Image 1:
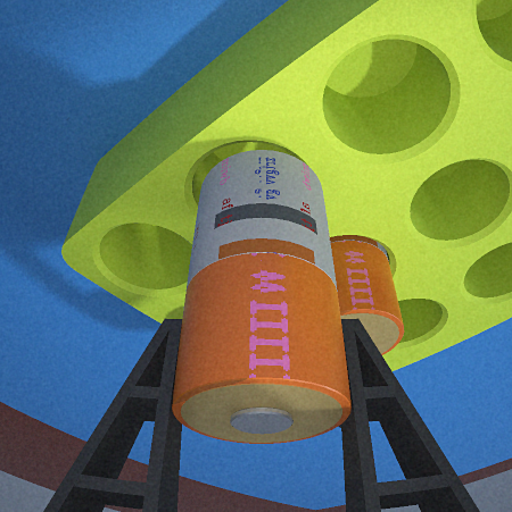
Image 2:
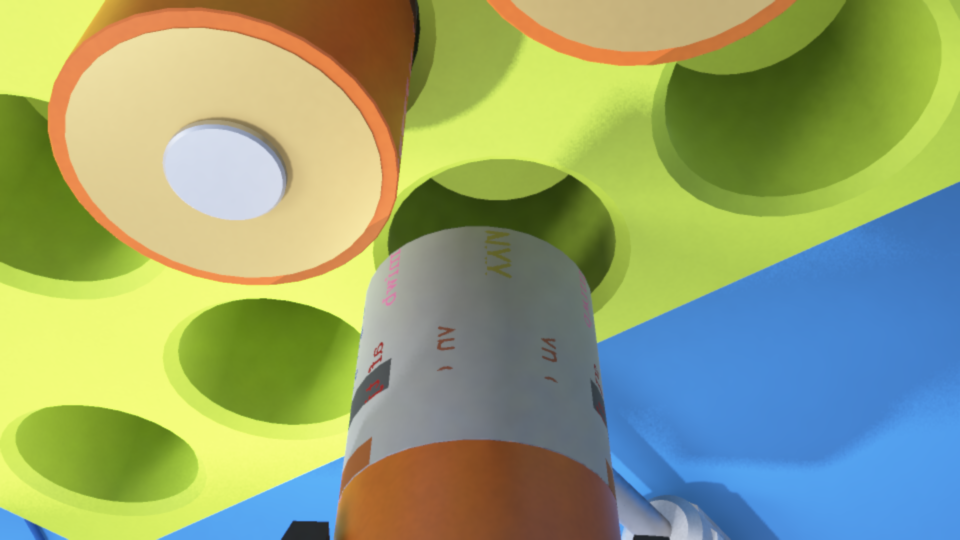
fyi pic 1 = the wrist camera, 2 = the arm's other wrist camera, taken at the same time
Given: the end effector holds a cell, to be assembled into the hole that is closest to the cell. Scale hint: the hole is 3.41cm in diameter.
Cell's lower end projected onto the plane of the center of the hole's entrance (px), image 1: x=261, y=183
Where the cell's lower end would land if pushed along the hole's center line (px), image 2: x=478, y=278
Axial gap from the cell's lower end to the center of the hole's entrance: 6.4 mm

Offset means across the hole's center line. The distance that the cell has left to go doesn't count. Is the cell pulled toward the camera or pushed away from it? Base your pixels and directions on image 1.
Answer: pulled
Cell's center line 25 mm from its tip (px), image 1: x=261, y=270
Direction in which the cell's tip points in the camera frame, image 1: [0.00, -0.64, 0.77]
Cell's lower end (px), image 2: x=478, y=309
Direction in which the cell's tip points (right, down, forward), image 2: [0.00, -0.70, 0.72]
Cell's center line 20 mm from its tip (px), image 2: x=478, y=421
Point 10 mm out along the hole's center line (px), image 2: x=502, y=308
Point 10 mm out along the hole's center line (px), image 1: x=250, y=219
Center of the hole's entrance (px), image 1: x=250, y=195
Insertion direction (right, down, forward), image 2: [0.00, -0.70, 0.72]
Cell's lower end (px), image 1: x=261, y=199

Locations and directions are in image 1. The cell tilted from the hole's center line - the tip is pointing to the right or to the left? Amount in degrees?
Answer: 0°
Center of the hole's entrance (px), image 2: x=501, y=259
